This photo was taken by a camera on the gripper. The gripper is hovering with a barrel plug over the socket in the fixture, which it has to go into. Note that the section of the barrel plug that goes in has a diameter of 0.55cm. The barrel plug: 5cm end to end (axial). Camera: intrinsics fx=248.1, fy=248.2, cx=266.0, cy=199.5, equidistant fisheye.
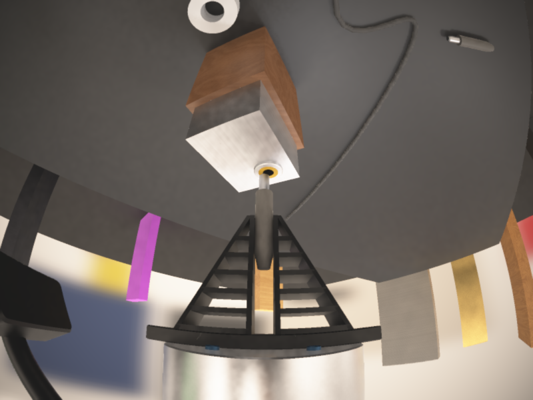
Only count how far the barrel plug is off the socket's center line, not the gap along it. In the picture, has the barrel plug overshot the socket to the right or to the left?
It has overshot to the left.
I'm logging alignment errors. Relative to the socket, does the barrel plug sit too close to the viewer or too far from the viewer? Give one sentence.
It sits too far from the viewer.
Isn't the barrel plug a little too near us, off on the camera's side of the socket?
No
